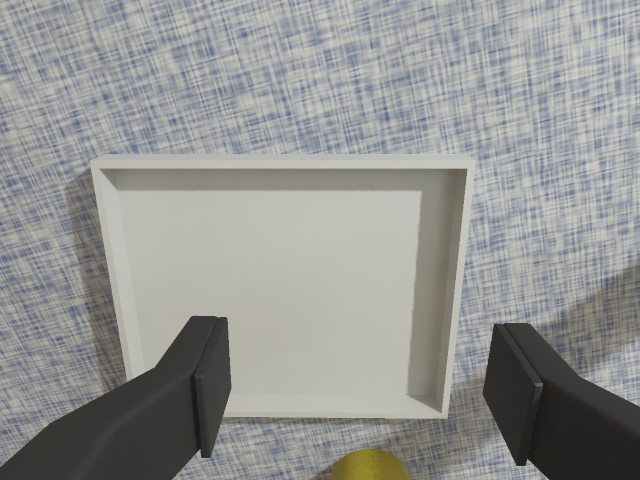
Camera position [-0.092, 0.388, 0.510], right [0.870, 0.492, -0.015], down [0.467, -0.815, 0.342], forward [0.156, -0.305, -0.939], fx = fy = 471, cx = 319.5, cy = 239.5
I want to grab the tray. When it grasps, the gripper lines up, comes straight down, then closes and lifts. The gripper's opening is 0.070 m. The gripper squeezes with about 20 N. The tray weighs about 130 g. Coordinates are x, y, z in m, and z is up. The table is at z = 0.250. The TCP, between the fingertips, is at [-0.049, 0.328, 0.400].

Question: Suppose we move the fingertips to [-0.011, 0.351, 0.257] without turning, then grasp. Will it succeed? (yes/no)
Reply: yes

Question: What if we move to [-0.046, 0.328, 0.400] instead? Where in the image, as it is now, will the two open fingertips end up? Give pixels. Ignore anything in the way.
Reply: [240, 358] and [496, 364]

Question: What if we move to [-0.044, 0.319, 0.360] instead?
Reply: [252, 315] and [447, 319]

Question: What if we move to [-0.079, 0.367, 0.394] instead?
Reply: [192, 175] and [473, 180]

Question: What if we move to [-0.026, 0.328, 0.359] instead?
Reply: [308, 316] and [503, 321]
